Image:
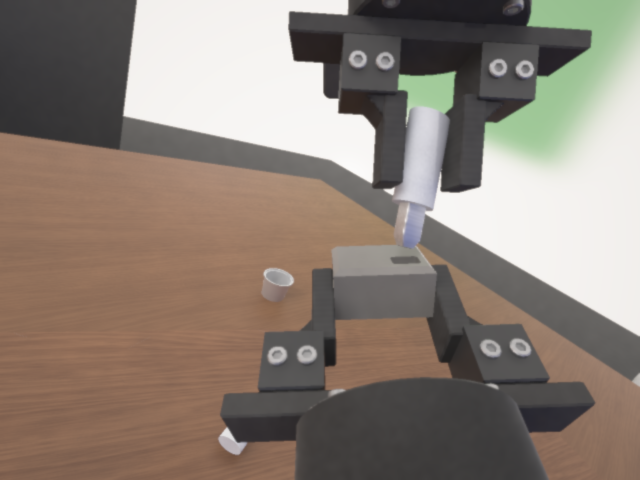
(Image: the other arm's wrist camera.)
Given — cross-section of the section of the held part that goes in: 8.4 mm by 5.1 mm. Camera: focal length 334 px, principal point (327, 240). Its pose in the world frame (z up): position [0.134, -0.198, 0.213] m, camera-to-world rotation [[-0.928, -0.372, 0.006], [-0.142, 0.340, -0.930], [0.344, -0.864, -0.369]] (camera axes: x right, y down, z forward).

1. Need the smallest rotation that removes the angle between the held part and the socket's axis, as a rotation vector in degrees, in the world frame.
[-22, 10, 9]

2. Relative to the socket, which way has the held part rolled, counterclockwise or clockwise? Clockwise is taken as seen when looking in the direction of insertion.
Counterclockwise

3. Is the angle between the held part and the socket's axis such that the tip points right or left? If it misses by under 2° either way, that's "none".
Left

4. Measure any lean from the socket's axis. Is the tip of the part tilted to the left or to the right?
The tip is tilted to the left.

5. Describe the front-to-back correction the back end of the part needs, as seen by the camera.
Leaning toward the camera

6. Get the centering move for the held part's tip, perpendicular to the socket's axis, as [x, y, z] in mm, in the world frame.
[-0.3, -0.1, 0.1]

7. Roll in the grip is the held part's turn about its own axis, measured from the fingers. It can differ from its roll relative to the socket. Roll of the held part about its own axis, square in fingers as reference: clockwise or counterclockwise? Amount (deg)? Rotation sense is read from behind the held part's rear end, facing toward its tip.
Counterclockwise, 31°
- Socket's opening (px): (405, 260)
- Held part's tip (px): (405, 247)
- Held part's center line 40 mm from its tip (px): (427, 132)
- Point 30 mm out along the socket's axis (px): (410, 171)
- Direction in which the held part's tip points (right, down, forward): [-0.20, 0.98, -0.04]
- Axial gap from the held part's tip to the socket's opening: 4.7 mm
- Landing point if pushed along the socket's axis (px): (404, 260)
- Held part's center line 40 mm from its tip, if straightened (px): (412, 120)
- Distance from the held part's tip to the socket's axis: 0.3 mm
